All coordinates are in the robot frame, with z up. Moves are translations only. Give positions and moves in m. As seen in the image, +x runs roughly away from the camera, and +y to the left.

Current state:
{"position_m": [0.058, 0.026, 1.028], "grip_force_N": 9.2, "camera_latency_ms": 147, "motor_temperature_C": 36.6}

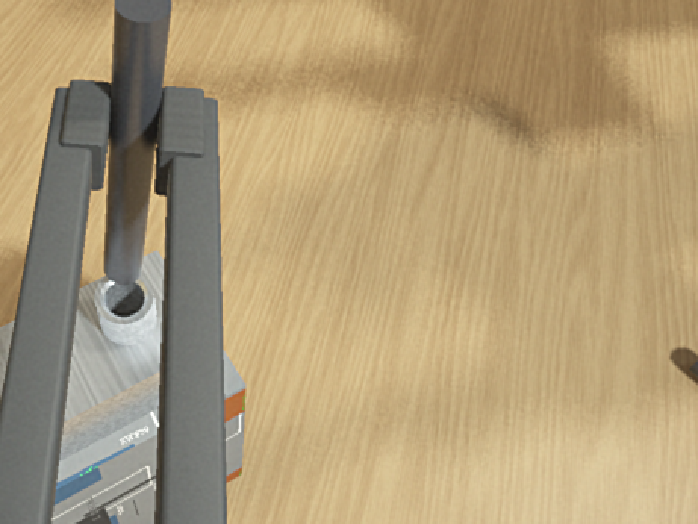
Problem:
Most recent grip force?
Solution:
9.2 N
